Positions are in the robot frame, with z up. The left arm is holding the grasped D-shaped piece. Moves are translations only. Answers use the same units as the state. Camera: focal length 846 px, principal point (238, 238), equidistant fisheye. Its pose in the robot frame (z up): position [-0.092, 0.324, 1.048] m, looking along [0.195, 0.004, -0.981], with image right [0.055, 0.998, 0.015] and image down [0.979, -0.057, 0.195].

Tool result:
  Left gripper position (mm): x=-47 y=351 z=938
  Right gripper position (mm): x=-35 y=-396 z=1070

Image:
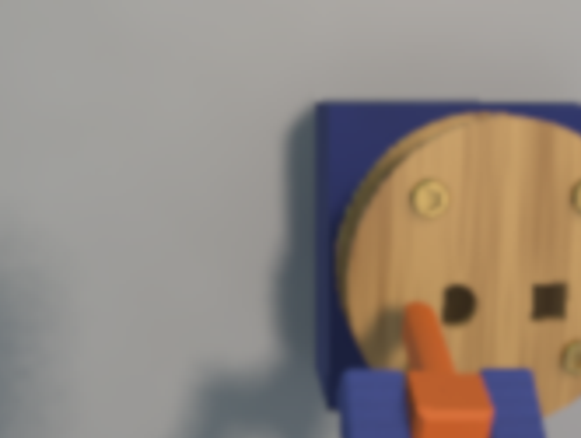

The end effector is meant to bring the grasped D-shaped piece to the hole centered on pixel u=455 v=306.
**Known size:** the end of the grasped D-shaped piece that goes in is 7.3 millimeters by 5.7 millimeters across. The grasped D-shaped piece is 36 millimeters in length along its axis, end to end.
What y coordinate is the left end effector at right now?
351
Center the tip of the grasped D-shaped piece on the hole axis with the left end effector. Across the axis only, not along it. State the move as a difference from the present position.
x=1 y=9 z=0
